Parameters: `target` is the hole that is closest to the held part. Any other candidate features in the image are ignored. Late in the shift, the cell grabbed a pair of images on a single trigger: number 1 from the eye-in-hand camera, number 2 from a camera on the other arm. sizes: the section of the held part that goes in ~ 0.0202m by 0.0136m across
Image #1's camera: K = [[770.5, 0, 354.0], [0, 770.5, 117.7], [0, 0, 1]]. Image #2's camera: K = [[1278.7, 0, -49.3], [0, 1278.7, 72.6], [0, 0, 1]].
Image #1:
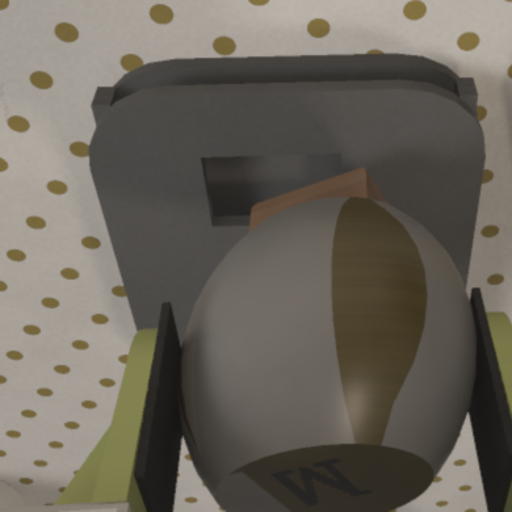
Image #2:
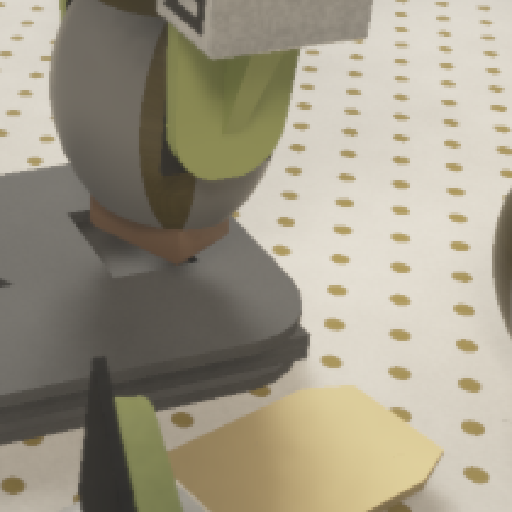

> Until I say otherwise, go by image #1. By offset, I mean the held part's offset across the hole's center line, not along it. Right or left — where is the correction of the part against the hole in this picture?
Left

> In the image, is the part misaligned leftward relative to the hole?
No

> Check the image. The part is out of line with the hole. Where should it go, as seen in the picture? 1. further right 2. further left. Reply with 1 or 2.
2

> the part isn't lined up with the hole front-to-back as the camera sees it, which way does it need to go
back, away from the camera

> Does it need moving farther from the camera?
Yes.

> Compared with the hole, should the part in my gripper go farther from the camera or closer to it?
It should go farther from the camera.

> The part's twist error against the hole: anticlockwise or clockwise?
The twist error is anticlockwise.

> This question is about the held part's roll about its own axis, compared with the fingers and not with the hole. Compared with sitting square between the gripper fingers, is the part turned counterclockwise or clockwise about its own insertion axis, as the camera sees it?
Counterclockwise

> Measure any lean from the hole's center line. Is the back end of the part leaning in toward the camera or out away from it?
away

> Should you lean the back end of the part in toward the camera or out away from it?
toward

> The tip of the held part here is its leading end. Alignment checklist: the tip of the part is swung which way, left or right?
right
